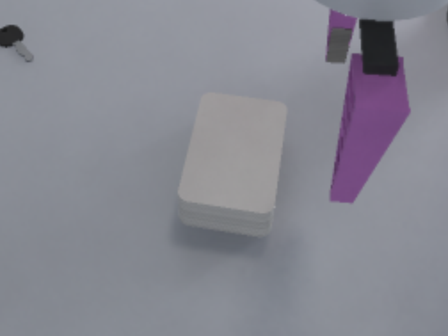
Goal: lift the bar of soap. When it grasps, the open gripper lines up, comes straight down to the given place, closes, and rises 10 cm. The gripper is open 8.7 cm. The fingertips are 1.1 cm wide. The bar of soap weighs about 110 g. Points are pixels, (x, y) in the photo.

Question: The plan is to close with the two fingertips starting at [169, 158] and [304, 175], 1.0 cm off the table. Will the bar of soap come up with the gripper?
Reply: Yes.
